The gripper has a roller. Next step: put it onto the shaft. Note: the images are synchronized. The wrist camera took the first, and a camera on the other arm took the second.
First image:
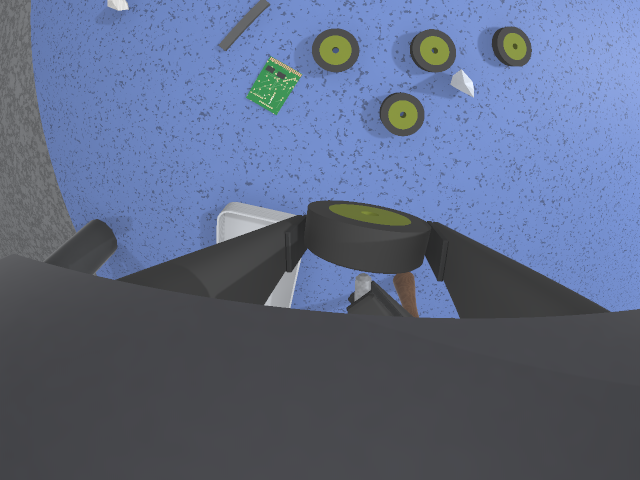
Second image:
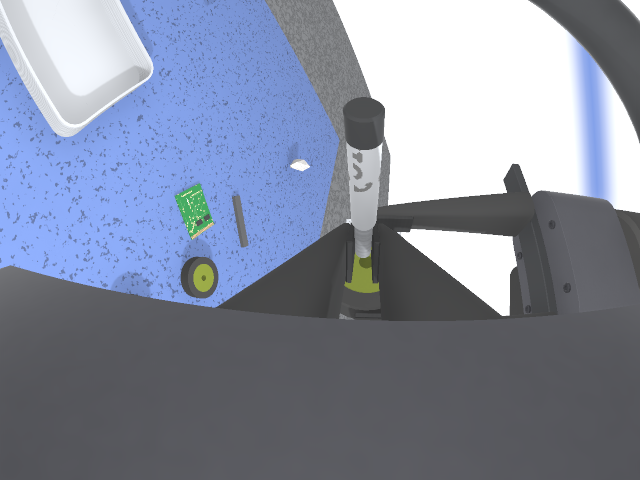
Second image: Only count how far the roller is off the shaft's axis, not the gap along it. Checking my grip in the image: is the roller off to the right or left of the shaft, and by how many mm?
Right, 2 mm

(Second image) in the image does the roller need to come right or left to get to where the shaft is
left

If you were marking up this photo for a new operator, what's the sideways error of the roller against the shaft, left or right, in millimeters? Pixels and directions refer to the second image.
Right, 2 mm

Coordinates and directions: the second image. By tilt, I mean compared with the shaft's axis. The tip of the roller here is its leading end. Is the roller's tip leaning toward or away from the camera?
It's leaning away from the camera.

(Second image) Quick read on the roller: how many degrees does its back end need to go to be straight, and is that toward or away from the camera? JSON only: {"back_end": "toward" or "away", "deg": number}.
{"back_end": "away", "deg": 8}

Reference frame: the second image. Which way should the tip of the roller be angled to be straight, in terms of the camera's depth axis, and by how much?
Toward the camera, 8°
